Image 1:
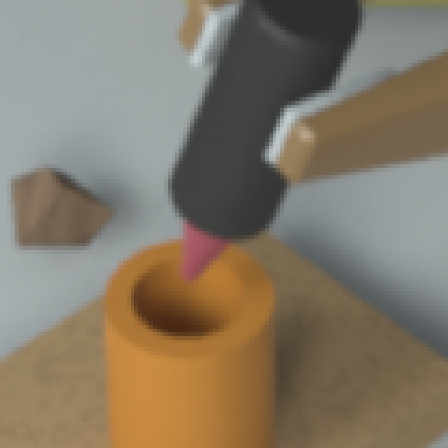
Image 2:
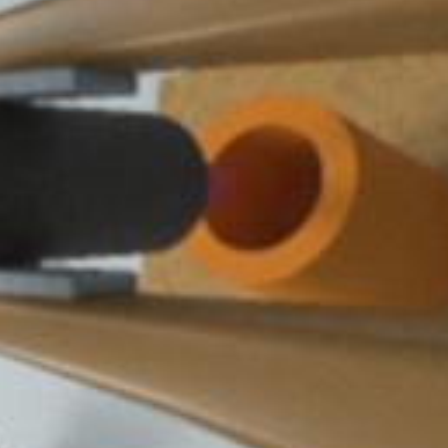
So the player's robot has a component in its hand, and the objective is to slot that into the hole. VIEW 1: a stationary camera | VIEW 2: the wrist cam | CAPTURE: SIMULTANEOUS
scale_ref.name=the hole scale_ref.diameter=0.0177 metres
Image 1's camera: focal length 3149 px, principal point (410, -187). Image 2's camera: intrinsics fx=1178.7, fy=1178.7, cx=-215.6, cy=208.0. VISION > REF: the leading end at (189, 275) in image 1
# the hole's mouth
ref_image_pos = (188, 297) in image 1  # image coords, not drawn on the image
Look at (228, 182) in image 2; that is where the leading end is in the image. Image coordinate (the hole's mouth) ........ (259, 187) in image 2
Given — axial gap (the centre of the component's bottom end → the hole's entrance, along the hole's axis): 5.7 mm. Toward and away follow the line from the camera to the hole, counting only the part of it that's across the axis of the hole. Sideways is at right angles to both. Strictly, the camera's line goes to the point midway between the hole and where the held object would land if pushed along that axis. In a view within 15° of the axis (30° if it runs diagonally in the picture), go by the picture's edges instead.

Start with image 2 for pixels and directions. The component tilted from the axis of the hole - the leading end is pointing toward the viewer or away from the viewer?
Away
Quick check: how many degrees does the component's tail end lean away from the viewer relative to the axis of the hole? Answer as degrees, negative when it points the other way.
-13
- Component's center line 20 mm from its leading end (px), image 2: (144, 183)
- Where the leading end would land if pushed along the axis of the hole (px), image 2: (253, 195)
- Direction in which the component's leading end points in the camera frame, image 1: [-0.30, 0.69, 0.66]
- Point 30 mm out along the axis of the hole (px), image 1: (185, 149)
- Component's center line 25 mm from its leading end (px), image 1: (232, 174)
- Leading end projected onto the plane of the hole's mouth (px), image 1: (189, 302)
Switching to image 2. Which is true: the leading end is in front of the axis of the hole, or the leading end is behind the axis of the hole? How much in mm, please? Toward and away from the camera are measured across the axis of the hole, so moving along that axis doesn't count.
0 mm
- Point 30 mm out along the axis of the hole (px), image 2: (113, 115)
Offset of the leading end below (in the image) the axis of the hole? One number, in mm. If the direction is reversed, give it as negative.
+1
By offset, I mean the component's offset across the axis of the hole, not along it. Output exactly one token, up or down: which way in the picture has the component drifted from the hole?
down
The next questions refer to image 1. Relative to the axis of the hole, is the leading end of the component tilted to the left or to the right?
Left
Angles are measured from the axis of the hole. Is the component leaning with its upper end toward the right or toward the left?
Its upper end is leaning toward the right.
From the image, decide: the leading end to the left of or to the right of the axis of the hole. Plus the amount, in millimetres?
0 mm
